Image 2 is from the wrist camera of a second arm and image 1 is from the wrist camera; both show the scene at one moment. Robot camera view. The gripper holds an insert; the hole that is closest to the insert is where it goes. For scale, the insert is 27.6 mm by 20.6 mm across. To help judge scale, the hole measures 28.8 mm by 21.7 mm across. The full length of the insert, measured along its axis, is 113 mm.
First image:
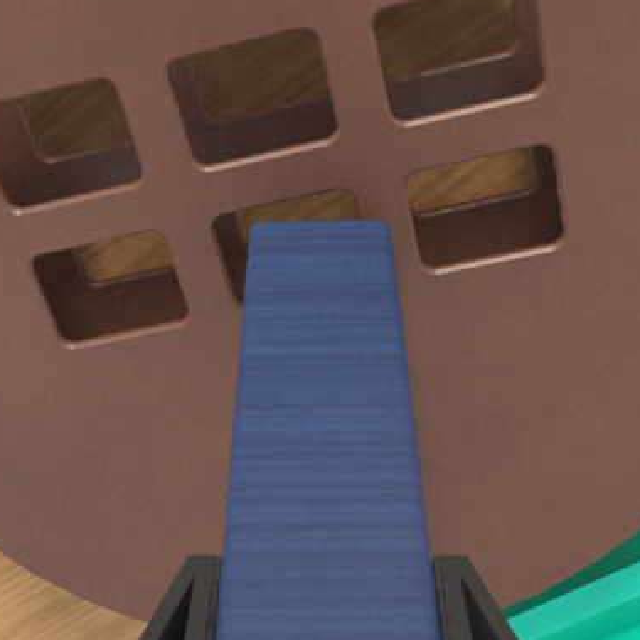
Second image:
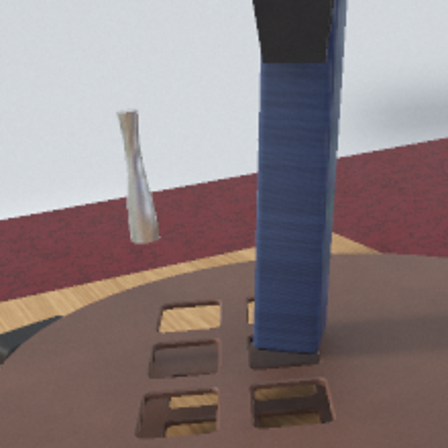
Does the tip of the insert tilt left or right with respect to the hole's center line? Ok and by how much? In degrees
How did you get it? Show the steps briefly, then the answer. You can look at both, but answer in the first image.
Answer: Tip at (320, 262)
50 mm back along its center line: (323, 425)
If it were straight, that would be at (322, 397)
The difference has a component of 1.9 px right
At about 6.19 px/mm, that's 1.9 / 6.19 = 0.3 mm
Its rear end leans asin(0.3 / 50) = 0° that way
Answer: 0°
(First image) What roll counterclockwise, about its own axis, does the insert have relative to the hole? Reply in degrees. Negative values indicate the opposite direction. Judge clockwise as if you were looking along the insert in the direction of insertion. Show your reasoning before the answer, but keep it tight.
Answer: Across its tip, its midline runs from (257, 263) to (383, 261)
Matched to the hole, that would run from (259, 274) to (382, 249)
So it's rolled about 12° clockwise
Answer: -12
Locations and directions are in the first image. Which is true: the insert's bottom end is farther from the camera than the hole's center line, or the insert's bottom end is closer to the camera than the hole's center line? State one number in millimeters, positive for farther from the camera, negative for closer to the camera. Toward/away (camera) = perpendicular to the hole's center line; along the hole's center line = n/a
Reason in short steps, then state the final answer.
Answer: The first image: tip at (320, 262), hole at (293, 252)
The second image: tip at (290, 337), hole at (283, 348)
Let g be the gap along the axis, d the offset away from the first image's camera, and s the offset to the right in the first image
s ≈ 5.5 mm
In the first image it looks 1.8 mm out along the axis: 0.42 g + 0.91 d - 0.03 s = 1.8
In the second image it looks 3.5 mm out along the axis: 0.92 g - 0.08 d + 0.38 s = 3.5
Solving: g = 1.7 mm, d = 1.4 mm
Answer: 1.4
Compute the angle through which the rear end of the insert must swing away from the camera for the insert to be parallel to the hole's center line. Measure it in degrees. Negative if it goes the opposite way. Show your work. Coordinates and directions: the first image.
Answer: Tip at (320, 262)
50 mm back along its center line: (323, 425)
If it were straight, that would be at (322, 397)
The difference has a component of 29.1 px farther from the camera
At about 5.17 px/mm, that's 29.1 / 5.17 = 5.6 mm
Its rear end leans asin(5.6 / 50) = 6° that way, so its tip points closer to the camera
Answer: -6
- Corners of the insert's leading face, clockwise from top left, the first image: (255, 224), (384, 221), (382, 298), (259, 300)
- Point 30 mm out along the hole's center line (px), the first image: (290, 323)
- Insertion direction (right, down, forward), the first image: [0.03, -0.49, 0.87]
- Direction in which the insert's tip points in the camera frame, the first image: [0.03, -0.59, 0.81]
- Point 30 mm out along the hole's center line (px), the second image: (276, 258)
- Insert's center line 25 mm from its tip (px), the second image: (293, 263)
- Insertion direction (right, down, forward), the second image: [0.08, 0.89, 0.44]
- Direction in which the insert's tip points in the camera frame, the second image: [-0.03, 0.89, 0.46]
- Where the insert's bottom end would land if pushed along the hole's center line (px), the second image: (290, 341)
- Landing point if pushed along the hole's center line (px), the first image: (320, 258)
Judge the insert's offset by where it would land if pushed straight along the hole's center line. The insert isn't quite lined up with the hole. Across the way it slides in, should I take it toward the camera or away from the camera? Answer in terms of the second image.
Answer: toward
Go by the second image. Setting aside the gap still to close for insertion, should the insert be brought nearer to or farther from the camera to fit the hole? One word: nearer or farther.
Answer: nearer
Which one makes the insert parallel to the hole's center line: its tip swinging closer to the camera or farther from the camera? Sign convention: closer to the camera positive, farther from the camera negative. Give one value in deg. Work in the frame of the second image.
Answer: 1
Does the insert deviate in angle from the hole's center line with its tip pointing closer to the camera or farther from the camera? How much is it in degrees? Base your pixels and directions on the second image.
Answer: 1° farther
